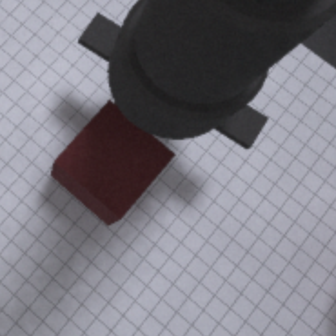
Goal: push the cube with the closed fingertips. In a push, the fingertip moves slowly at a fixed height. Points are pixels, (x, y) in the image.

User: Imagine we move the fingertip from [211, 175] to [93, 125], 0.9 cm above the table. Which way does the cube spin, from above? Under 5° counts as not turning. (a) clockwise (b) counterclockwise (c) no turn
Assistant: b
